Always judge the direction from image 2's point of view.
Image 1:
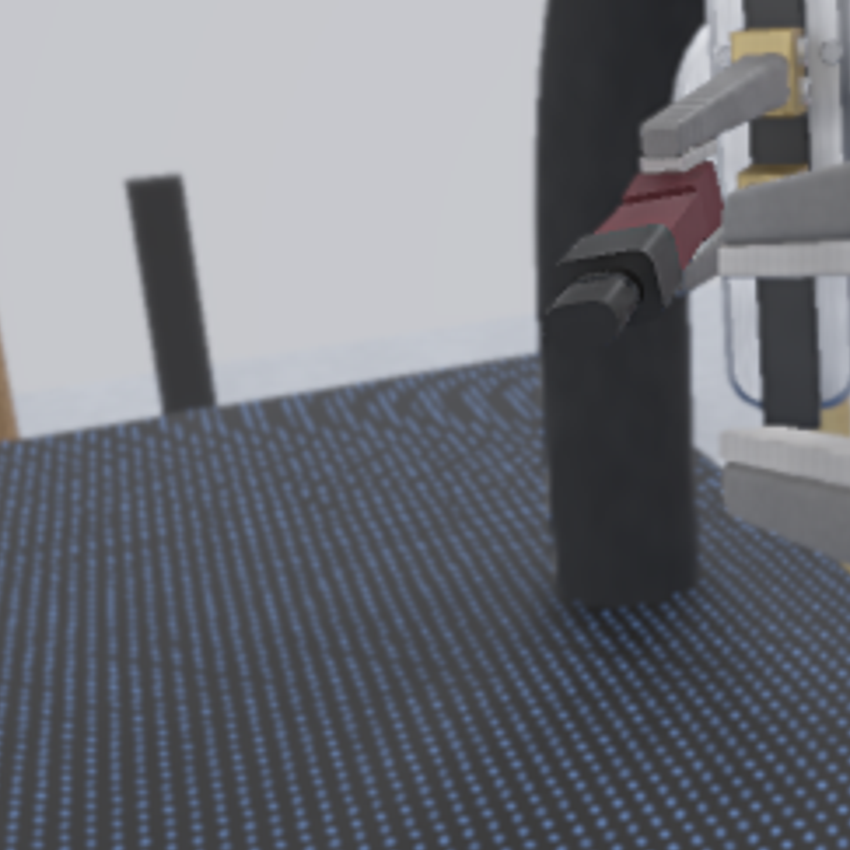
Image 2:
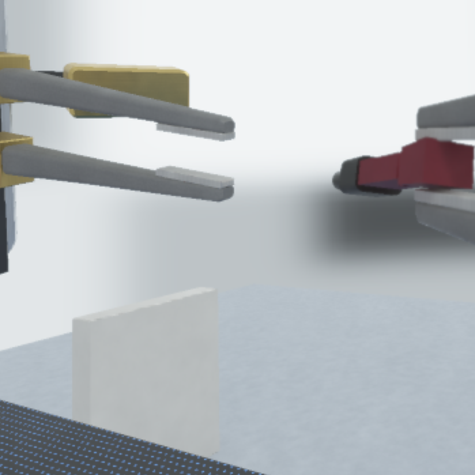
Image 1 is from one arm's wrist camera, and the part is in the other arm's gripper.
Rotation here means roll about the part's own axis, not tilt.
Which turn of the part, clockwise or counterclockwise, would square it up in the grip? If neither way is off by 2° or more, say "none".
counterclockwise
